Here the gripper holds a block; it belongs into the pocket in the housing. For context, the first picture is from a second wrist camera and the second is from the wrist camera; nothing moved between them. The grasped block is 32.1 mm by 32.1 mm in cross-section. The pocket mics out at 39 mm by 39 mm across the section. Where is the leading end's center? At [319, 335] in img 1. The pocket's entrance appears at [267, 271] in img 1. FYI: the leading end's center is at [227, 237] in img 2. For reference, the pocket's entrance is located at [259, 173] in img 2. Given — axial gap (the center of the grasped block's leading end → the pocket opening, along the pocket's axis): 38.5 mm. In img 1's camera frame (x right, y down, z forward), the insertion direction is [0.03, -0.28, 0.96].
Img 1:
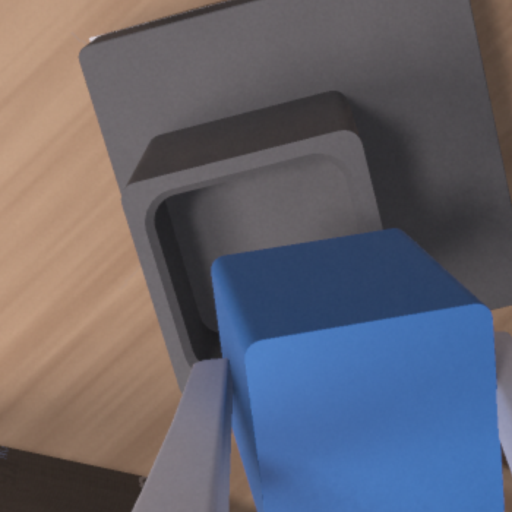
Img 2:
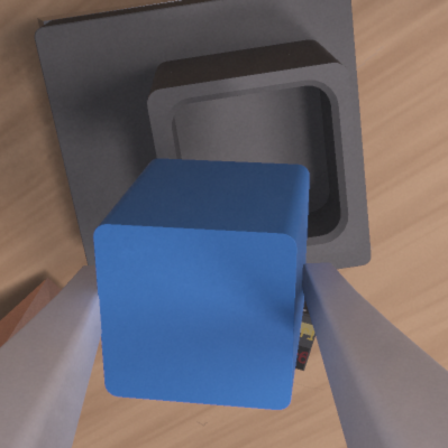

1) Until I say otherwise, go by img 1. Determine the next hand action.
Tilt the block's tail end 10.4° left and 2.1° away from the camera, pivoting on its leading end. Twist it 8.3° counterclockwise, as seen from its tail end. Shift the block 9.0 mm left and 2.8 mm away from the camera. Then push it straight in.
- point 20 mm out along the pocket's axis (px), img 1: [265, 309]
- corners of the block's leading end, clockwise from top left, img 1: [209, 257], [406, 226], [421, 407], [234, 441]
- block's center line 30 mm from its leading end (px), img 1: [366, 415]
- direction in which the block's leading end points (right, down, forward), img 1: [-0.15, -0.24, 0.96]
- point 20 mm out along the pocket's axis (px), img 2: [265, 199]
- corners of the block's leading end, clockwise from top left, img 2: [147, 157], [310, 164], [303, 312], [153, 302]
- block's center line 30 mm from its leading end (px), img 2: [201, 302]
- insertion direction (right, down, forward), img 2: [-0.04, -0.40, 0.92]
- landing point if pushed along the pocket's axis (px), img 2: [221, 182]
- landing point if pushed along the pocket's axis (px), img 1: [312, 257]
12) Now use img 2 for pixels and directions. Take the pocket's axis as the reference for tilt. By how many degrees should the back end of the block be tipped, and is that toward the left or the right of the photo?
10.6°, toward the right.
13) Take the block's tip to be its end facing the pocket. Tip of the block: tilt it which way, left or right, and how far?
10.6° to the left
